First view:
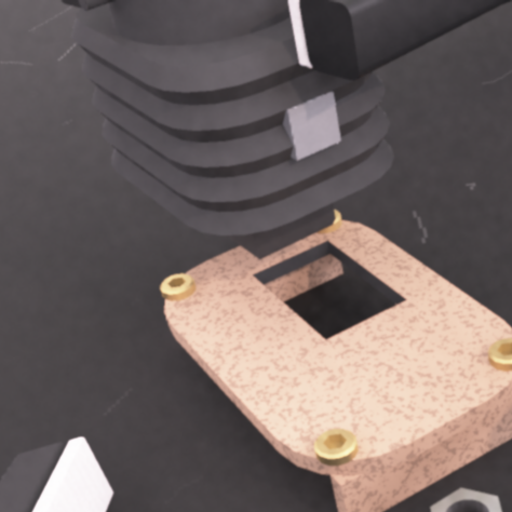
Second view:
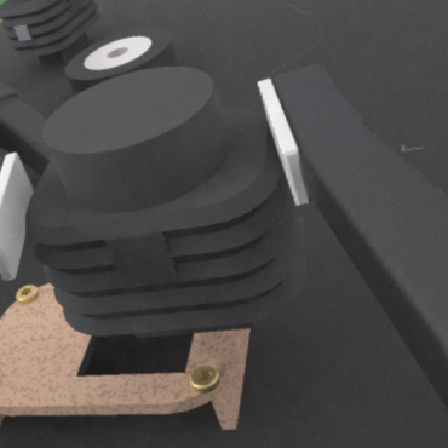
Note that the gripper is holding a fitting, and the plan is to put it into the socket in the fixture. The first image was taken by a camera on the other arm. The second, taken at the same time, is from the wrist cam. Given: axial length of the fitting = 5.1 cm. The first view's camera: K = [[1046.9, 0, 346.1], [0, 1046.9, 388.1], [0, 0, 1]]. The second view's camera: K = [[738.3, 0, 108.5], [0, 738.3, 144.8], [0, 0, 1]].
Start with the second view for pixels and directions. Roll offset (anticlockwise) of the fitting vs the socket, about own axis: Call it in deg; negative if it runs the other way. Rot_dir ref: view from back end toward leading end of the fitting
3
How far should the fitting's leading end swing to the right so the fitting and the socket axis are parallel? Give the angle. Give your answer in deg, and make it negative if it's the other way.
0
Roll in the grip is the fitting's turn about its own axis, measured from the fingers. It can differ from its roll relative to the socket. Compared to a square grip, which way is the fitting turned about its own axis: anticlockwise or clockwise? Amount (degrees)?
Clockwise, 11°
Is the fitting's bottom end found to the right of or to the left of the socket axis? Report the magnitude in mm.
Right, 15.8 mm
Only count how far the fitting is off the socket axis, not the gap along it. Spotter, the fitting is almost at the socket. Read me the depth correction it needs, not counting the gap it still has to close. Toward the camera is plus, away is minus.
-4.9 mm
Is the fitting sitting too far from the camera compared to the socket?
No
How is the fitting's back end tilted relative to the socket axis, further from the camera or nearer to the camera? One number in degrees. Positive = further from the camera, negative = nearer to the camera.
-1
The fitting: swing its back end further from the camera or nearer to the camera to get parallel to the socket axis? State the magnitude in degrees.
Further, 1°
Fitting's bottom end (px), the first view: (260, 217)
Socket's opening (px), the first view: (326, 287)
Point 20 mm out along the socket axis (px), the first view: (307, 185)
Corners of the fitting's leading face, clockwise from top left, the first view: (192, 210), (261, 180), (333, 224), (259, 259)
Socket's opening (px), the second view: (137, 347)
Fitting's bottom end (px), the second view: (197, 308)
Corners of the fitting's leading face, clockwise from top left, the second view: (150, 290), (255, 278), (251, 328), (138, 337)
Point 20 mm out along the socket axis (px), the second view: (108, 280)
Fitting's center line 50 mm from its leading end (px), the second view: (127, 111)
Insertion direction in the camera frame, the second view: [0.32, 0.84, 0.44]
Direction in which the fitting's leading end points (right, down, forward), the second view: [0.32, 0.84, 0.45]
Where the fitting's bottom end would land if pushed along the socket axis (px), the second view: (207, 335)
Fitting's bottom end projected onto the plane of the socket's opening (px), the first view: (269, 255)
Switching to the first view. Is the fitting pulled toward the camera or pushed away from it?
pushed
